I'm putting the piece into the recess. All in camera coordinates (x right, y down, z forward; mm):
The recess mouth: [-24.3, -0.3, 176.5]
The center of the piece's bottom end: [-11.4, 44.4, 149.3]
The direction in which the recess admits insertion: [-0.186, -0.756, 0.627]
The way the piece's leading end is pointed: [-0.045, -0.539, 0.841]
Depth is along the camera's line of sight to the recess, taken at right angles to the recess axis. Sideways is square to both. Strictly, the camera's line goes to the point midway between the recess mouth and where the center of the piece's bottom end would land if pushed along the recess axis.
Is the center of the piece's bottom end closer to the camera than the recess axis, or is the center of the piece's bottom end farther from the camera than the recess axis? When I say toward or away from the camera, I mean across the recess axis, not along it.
farther

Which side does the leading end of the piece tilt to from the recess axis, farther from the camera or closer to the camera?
farther

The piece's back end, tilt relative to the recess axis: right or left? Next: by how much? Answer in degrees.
left, 8°

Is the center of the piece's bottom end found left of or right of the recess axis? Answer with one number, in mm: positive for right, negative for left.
3
